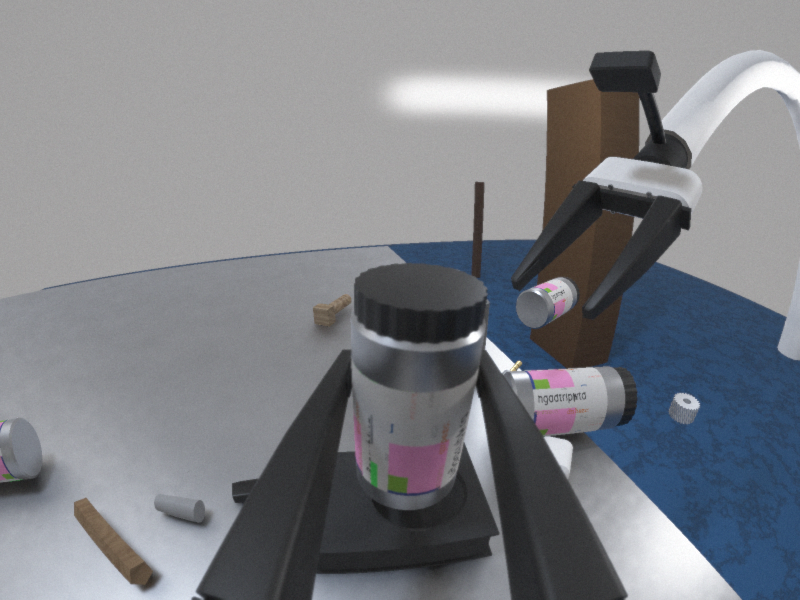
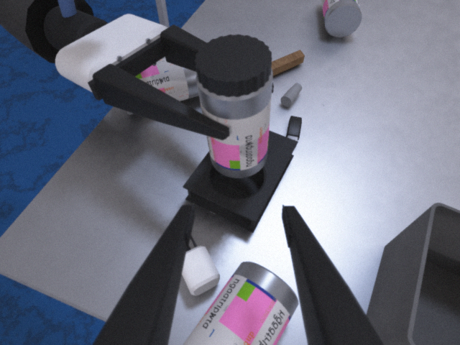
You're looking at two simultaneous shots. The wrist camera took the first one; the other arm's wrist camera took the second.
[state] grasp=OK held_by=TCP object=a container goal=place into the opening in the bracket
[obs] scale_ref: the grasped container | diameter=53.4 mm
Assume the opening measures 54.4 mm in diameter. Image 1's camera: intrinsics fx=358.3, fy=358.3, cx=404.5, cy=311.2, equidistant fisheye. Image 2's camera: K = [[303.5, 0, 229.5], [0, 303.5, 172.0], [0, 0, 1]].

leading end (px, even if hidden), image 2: [238, 155]
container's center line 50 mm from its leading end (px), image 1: [412, 402]
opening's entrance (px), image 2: [237, 174]
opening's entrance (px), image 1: [417, 490]
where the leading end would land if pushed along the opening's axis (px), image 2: [238, 168]
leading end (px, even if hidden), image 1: [406, 472]

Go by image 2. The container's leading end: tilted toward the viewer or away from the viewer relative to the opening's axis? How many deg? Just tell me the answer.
away, 1°

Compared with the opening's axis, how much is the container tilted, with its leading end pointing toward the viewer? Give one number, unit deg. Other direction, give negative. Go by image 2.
-1
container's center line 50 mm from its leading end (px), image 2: [236, 118]
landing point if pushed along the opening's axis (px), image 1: [406, 494]
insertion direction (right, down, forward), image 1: [0.01, 0.93, 0.37]

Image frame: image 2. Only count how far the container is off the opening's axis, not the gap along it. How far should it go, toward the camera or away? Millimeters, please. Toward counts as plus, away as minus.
+7 mm
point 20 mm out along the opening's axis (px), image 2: [237, 162]

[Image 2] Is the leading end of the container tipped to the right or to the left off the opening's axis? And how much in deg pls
right, 4°

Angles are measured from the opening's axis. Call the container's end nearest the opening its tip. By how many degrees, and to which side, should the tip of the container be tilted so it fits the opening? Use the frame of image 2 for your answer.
4° to the left
